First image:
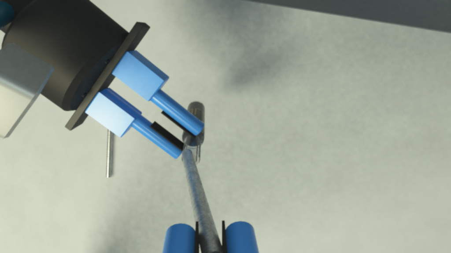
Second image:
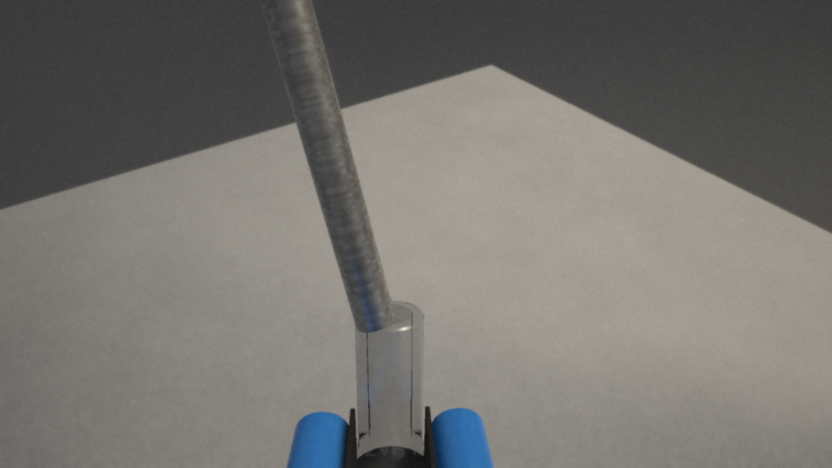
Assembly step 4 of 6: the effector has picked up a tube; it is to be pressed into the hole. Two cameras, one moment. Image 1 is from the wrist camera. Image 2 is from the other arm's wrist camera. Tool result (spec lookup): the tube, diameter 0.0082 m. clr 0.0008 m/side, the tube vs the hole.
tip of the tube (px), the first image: [186, 153]
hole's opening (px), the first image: [190, 159]
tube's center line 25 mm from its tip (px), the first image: [189, 164]
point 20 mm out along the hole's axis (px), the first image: [189, 172]
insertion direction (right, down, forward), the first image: [-0.06, -0.39, 0.92]
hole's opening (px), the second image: [389, 313]
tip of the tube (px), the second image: [376, 322]
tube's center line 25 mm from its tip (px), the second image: [343, 204]
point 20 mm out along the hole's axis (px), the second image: [388, 223]
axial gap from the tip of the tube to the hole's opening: 1 mm
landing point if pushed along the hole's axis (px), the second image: [376, 327]
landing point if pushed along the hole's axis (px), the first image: [186, 152]

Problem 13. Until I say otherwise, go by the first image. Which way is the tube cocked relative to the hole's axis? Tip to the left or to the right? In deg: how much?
7.2° left

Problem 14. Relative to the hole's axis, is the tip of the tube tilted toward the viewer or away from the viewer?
away

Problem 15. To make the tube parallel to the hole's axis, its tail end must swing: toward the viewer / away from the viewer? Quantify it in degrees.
11.2° away

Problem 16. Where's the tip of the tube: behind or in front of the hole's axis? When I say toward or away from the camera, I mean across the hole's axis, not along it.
in front

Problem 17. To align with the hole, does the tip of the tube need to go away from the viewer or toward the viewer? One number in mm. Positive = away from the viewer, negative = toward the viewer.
5
